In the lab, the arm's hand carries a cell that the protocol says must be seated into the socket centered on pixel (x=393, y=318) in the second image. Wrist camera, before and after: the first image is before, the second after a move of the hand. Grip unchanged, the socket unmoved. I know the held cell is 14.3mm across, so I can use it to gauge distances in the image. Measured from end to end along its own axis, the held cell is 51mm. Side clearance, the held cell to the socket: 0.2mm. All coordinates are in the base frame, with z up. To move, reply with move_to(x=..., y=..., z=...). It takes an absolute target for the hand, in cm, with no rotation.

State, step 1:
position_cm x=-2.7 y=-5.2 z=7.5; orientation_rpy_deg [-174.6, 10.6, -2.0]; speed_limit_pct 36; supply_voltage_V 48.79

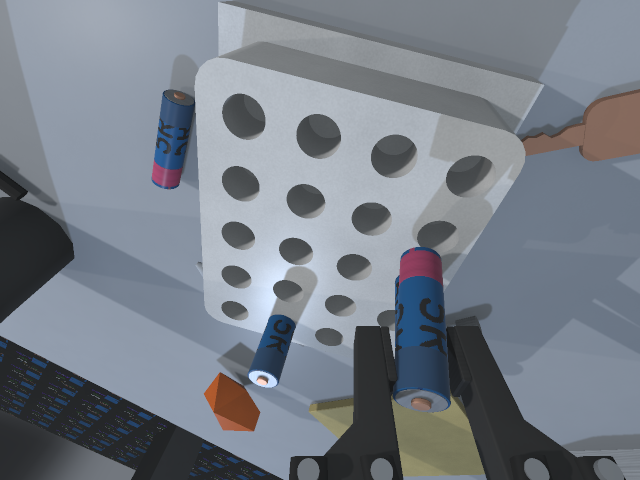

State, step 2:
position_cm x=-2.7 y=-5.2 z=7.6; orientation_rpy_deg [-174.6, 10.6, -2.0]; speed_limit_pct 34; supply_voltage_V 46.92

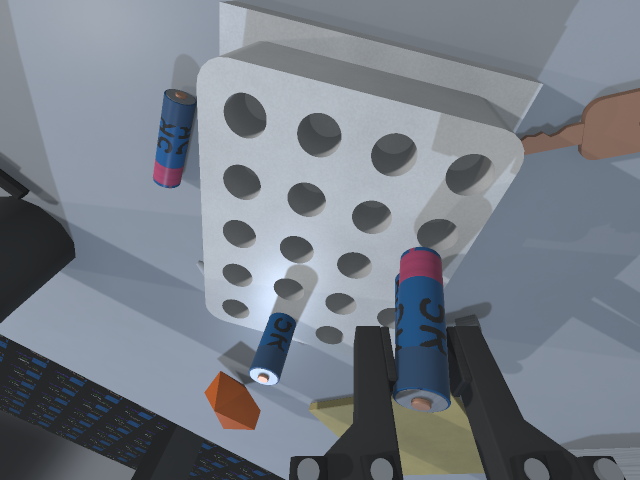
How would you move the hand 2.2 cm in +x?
move_to(x=-0.5, y=-5.2, z=7.6)
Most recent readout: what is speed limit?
34%
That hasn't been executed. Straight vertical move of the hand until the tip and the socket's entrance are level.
move_to(x=-2.7, y=-5.2, z=6.8)
